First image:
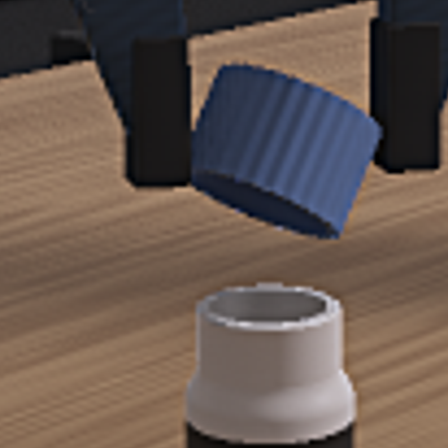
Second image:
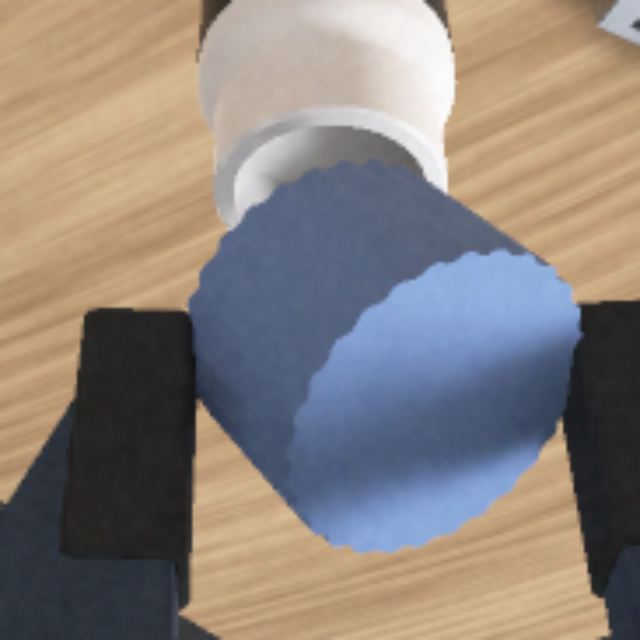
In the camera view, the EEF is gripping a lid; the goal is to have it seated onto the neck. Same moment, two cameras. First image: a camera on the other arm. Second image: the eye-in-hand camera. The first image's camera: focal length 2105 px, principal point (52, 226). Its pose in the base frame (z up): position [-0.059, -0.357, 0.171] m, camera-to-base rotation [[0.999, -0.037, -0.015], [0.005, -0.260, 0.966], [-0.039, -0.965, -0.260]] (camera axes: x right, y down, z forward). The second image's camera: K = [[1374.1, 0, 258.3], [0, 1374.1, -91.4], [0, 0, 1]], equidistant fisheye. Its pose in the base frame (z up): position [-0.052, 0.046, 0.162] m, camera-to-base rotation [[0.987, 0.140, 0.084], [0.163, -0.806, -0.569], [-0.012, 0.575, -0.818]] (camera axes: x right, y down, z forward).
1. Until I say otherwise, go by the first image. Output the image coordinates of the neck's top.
(267, 305)
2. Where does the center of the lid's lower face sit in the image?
(257, 203)
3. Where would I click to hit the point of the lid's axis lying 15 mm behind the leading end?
(293, 115)
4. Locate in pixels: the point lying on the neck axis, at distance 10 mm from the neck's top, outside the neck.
(266, 243)
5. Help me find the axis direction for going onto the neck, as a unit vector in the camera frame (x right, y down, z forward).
[0.04, 0.96, 0.26]
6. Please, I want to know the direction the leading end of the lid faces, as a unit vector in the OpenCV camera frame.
[-0.39, 0.91, -0.14]
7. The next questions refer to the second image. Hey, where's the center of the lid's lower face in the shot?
(328, 305)
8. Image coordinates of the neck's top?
(330, 194)
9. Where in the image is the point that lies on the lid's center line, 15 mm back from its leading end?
(427, 394)
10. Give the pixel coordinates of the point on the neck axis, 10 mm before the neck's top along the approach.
(333, 275)
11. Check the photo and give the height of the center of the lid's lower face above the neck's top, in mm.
15.6 mm
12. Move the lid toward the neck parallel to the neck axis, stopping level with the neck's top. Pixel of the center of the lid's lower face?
(324, 173)
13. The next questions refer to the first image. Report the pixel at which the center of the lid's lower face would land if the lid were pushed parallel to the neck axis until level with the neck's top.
(258, 300)
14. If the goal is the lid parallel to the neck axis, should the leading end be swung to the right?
Yes
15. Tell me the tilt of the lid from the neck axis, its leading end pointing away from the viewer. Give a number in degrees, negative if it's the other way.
-26
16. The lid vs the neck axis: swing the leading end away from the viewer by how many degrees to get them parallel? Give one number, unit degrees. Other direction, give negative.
+26
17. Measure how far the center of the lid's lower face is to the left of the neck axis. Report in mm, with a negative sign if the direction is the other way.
+1.4
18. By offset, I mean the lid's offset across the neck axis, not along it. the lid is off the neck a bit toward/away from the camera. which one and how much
away, 2.6 mm
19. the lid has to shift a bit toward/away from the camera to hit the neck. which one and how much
toward, 2.6 mm
